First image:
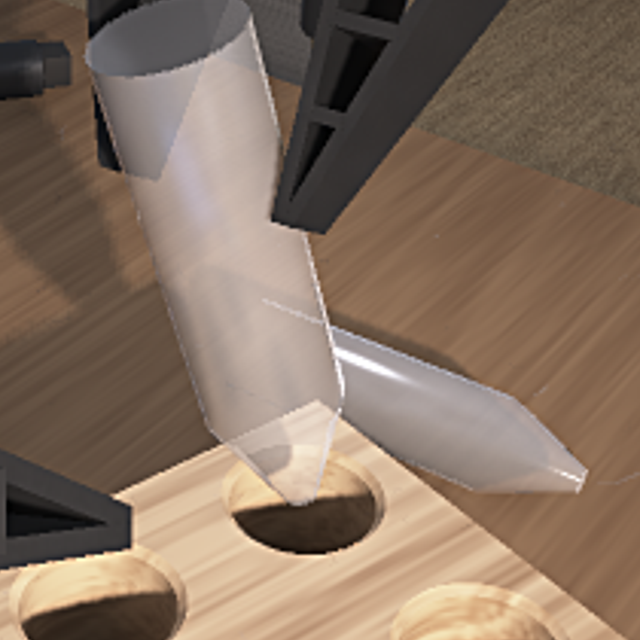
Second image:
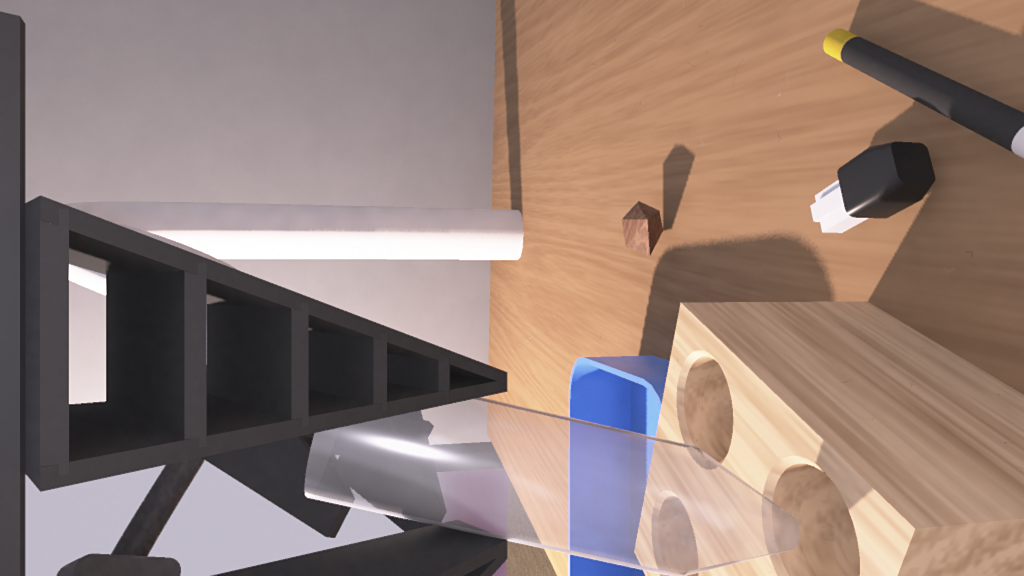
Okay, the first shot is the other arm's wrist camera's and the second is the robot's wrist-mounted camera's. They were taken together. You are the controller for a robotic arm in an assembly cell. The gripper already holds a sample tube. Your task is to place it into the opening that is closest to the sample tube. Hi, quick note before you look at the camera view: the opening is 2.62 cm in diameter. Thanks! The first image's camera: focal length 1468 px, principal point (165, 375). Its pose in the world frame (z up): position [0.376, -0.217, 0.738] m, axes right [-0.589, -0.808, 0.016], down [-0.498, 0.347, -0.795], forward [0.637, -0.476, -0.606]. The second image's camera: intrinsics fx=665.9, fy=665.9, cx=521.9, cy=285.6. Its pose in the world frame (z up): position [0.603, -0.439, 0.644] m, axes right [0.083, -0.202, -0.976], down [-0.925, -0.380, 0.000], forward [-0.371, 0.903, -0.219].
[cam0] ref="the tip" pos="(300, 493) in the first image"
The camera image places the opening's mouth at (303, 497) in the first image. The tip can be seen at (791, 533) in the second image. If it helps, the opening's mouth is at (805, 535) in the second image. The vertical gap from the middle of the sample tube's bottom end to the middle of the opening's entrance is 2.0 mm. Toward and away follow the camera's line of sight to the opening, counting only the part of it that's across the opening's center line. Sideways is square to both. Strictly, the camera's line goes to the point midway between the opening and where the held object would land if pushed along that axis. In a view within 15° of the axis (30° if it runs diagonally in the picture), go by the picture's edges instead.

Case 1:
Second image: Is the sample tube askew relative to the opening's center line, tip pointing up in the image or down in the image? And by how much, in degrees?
down, 15.9 deg

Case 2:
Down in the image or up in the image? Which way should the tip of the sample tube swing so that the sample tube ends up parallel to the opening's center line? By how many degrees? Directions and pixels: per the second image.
up, 15.9 deg
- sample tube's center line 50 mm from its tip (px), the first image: (233, 263)

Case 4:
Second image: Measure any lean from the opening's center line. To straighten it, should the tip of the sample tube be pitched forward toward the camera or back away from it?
The tip should be pitched back away from the camera.

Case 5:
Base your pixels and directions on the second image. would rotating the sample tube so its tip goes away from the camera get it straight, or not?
yes

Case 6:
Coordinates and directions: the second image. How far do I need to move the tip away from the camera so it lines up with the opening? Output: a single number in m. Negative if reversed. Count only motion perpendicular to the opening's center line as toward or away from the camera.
-0.0013

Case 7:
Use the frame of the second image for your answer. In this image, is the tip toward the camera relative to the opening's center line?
no
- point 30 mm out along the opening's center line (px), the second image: (658, 548)
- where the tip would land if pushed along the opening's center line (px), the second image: (800, 532)
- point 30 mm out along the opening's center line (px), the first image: (316, 361)
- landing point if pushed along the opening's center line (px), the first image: (299, 501)
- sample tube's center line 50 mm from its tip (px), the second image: (538, 477)
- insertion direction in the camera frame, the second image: [0.98, 0.00, 0.22]

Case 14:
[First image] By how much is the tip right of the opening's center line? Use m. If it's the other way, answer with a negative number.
-0.0005

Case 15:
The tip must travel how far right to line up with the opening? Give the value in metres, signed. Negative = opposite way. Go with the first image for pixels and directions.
+0.0005
